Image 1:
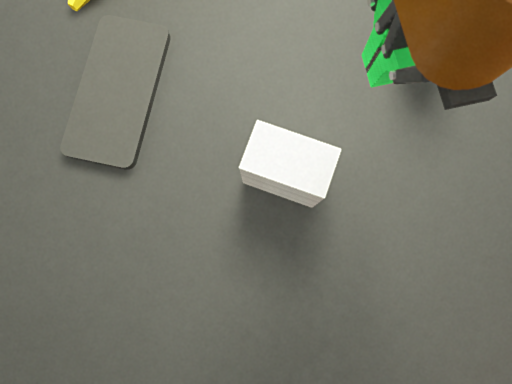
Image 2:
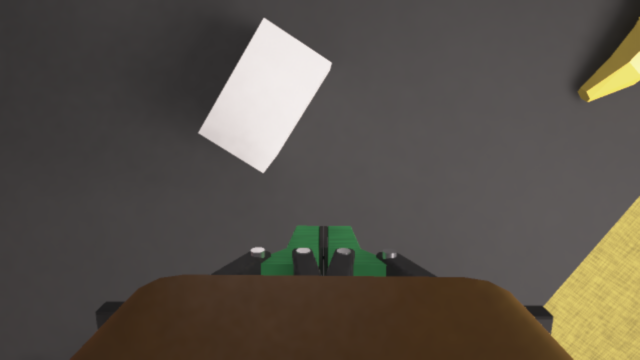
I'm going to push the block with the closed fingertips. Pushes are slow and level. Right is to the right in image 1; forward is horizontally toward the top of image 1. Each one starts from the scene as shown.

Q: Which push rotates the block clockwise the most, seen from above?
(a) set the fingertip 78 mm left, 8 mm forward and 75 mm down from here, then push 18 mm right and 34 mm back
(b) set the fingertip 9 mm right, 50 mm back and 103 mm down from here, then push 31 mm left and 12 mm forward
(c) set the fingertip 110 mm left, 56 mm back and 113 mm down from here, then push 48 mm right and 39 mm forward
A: (c)

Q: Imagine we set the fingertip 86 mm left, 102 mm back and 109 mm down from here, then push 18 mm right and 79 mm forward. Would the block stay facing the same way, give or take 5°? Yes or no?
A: No

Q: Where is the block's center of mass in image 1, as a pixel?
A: (287, 167)

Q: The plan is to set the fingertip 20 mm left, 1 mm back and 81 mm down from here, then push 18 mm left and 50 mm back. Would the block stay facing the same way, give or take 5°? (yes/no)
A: no

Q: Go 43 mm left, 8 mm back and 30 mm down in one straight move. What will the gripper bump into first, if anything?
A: Nothing
